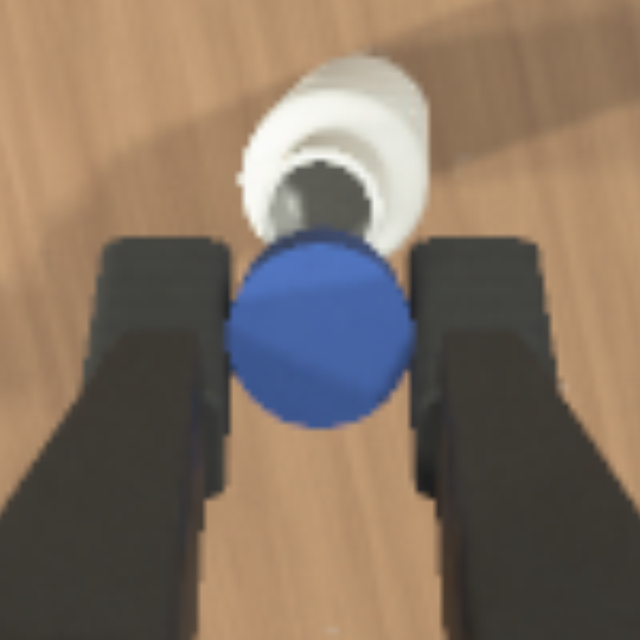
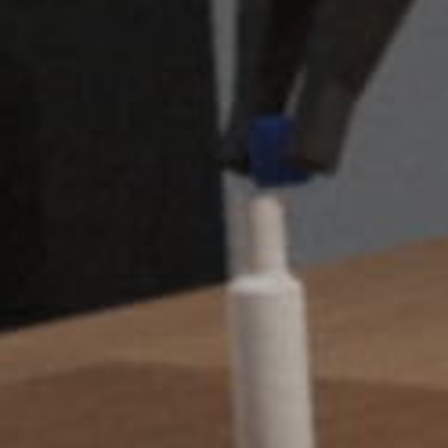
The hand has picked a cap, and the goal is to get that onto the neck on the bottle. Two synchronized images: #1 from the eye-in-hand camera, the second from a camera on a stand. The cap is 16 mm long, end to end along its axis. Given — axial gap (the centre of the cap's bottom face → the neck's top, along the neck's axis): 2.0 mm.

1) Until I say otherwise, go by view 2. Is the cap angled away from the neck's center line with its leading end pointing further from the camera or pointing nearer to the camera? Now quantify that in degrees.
0.5° nearer
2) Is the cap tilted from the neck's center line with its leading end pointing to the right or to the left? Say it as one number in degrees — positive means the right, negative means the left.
4.7
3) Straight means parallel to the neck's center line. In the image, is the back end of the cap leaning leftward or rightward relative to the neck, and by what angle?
Leftward, 4.7°
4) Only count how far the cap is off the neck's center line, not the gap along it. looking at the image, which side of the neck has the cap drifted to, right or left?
right
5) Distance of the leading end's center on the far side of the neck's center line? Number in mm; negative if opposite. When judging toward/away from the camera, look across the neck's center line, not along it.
5.2
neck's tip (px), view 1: (320, 211)
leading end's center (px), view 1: (320, 311)
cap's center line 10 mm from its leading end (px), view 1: (320, 327)
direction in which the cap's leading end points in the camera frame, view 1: [0.00, -0.08, 1.00]
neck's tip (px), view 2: (258, 196)
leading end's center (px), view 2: (284, 185)
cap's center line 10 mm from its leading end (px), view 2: (278, 143)
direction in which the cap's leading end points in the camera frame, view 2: [0.14, 0.99, -0.07]
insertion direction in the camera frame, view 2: [0.06, 1.00, -0.05]
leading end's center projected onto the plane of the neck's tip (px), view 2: (284, 193)
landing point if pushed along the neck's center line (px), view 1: (321, 307)
